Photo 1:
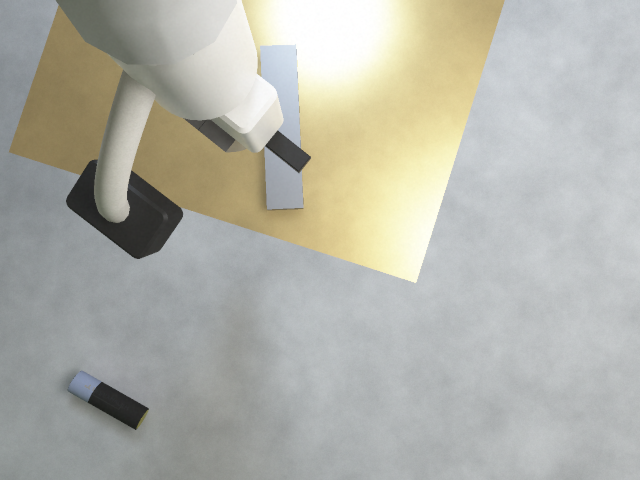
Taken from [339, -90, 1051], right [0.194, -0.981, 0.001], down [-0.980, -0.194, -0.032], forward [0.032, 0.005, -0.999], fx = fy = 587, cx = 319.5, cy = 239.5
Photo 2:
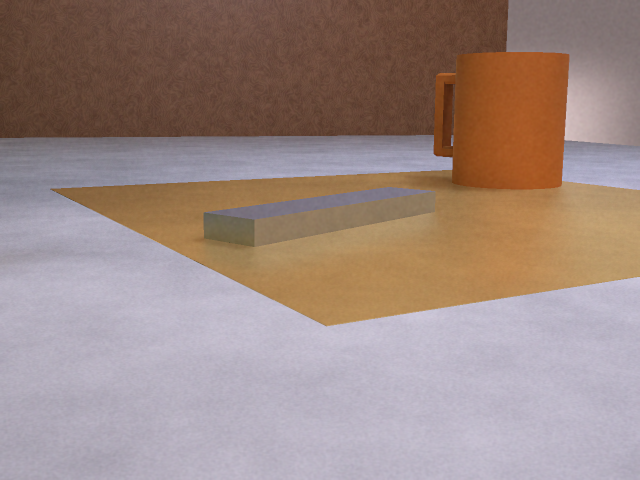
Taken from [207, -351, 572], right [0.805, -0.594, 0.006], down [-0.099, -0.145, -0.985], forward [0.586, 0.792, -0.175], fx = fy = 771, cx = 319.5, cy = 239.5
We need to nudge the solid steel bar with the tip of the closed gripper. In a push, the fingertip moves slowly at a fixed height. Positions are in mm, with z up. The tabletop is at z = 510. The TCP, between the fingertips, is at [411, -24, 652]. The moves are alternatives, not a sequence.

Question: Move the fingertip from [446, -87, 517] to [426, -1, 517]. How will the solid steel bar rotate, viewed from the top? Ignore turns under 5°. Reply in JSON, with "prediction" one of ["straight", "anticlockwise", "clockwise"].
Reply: {"prediction": "clockwise"}

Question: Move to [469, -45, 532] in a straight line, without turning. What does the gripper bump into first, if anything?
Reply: Nothing

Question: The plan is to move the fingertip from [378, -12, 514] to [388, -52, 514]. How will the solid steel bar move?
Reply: It slides, and turns counterclockwise by about 15° (seen from above).

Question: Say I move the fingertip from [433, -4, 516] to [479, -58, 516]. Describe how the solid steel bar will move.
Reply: It slides, and turns clockwise by about 20° (seen from above).

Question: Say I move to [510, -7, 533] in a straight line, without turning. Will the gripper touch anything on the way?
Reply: No

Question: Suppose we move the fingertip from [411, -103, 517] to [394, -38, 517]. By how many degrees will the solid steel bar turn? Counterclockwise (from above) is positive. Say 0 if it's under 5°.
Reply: -21

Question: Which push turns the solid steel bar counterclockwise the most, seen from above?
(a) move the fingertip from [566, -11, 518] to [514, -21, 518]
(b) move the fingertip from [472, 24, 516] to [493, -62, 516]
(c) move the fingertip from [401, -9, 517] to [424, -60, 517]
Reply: (c)

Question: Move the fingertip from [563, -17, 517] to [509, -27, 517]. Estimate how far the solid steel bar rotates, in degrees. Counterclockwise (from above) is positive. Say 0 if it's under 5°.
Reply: 0

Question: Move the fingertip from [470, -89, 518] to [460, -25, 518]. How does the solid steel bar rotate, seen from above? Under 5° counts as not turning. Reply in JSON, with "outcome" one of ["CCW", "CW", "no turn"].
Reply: {"outcome": "CCW"}

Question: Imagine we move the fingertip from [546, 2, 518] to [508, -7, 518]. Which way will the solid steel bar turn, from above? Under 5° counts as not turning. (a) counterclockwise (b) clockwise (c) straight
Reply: c

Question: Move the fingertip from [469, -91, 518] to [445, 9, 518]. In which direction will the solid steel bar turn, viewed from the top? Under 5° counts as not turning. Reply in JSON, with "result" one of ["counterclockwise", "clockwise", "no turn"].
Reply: {"result": "counterclockwise"}

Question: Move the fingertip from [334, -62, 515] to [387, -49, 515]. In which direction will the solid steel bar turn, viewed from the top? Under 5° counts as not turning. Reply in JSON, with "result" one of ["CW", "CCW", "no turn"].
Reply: {"result": "no turn"}

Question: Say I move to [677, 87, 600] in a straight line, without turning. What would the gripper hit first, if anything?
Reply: The mug
